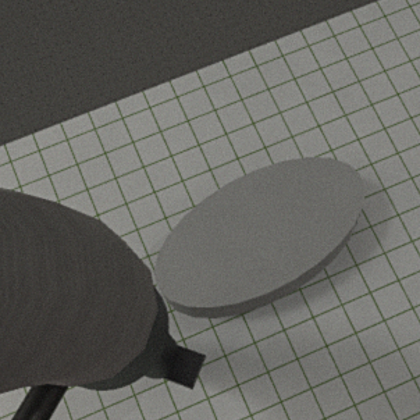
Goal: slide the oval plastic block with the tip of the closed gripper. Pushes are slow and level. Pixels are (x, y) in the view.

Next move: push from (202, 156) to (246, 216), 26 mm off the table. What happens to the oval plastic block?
It slides along with almost no turn.
